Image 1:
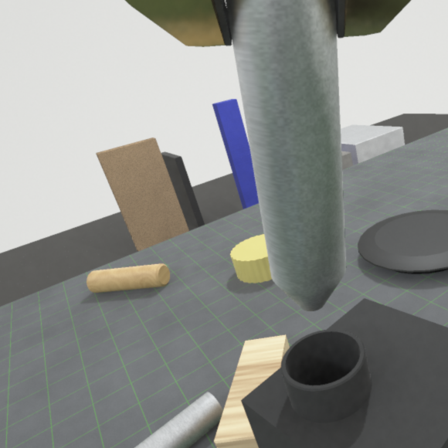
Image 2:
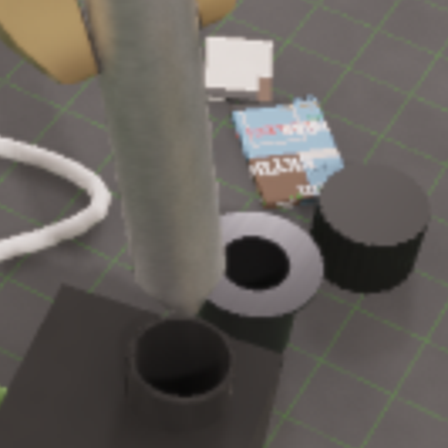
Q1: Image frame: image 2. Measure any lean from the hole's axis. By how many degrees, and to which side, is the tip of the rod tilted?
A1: 11° to the right
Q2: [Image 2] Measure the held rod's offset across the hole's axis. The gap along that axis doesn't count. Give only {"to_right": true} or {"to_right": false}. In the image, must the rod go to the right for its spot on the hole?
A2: {"to_right": true}
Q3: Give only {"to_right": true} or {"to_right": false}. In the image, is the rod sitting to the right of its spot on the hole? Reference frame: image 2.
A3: {"to_right": false}
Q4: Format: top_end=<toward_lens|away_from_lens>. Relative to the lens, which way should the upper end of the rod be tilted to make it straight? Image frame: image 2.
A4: top_end=toward_lens
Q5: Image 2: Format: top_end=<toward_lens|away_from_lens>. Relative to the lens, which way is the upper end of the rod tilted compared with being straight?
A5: top_end=away_from_lens
